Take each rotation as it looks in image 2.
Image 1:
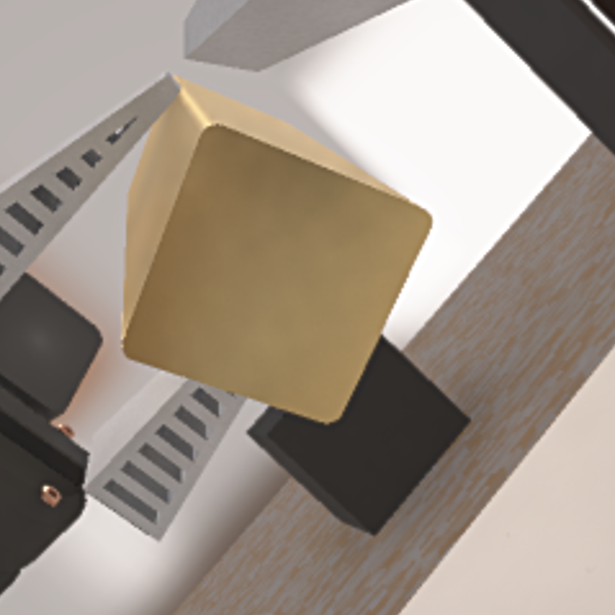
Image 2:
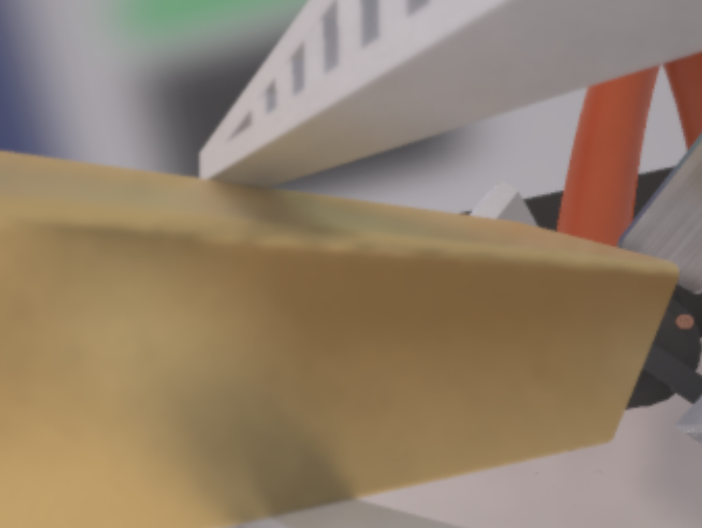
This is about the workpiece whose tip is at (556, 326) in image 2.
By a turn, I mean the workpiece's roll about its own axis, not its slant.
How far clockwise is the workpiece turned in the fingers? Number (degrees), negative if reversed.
21

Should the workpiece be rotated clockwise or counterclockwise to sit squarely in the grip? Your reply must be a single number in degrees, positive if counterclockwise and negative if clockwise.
21
